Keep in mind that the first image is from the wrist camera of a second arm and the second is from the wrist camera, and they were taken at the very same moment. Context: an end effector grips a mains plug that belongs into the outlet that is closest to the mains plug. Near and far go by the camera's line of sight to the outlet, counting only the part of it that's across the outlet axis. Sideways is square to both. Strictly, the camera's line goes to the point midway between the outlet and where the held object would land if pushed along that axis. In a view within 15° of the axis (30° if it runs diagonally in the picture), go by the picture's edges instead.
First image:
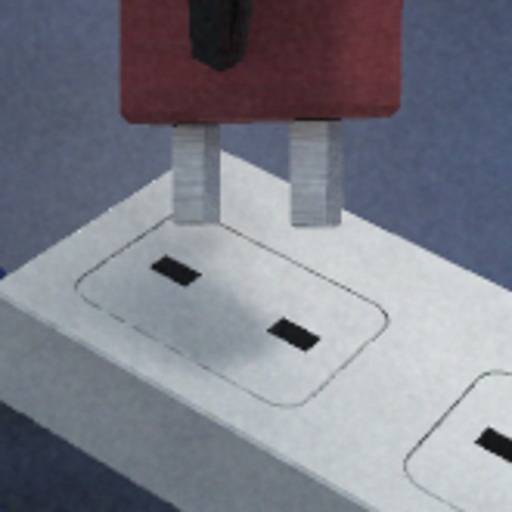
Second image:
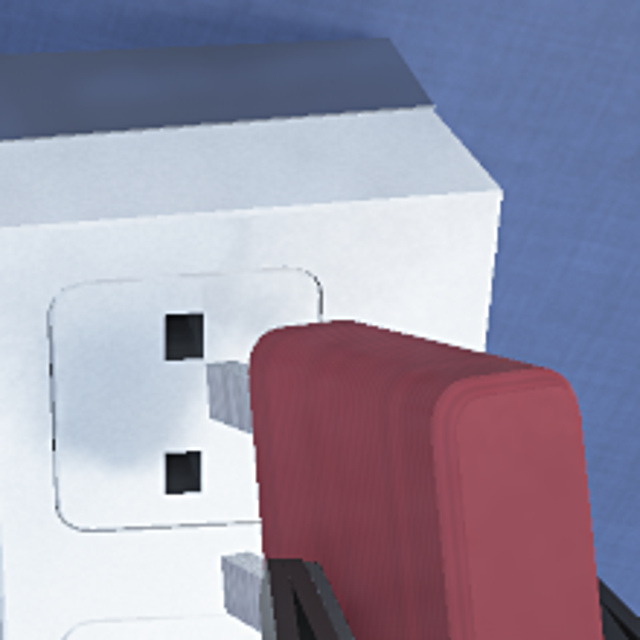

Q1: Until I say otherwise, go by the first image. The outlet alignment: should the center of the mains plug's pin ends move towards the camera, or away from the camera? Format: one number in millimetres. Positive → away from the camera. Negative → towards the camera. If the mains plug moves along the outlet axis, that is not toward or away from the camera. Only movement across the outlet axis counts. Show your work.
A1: The first image: tip at (253, 226), outlet at (233, 302)
The second image: tip at (227, 483), outlet at (183, 406)
Let g be the gap along the axis, d the offset away from the first image's camera, and s the offset to the right in the first image
s ≈ 0.5 mm
In the first image it looks 11.6 mm out along the axis: 0.81 g + 0.59 d = 11.6
In the second image it looks 1.6 mm across the axis (right is positive): 0.99 d + 0.16 s = 1.6
Solving: g = 13.2 mm, d = 1.5 mm
Final answer: -1.5
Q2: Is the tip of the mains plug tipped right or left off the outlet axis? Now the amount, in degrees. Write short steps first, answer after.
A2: Tip at (253, 226)
30 mm back along its center line: (254, 18)
If it were straight, that would be at (294, 43)
The difference has a component of 45.5 px left
At about 7.15 px/mm, that's 45.5 / 7.15 = 6.4 mm
Its rear end leans asin(6.4 / 30) = 12° that way, so its tip points right
Final answer: right, 12°
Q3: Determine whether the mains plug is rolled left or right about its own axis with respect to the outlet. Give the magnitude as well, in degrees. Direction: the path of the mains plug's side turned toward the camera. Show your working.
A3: Across its tip, its midline runs from (180, 224) to (334, 227)
Matched to the outlet, that would run from (173, 225) to (340, 227)
So it's rolled about 7° left
Final answer: left, 7°
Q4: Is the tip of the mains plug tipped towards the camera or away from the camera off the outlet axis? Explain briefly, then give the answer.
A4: If it were straight, the mains plug would be seen about 57° from end-on
It's seen about 88° from end-on
Its rear end leans 88 - 57 = 31° away from the camera, so its tip points towards the camera
Final answer: towards
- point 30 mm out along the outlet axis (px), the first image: (271, 132)
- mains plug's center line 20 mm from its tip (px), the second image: (349, 539)
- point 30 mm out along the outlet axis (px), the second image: (258, 604)
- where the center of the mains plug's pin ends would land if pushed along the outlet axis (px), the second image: (195, 404)
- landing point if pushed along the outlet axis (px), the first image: (237, 297)
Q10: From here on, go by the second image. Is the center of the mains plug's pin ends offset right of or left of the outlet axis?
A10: right
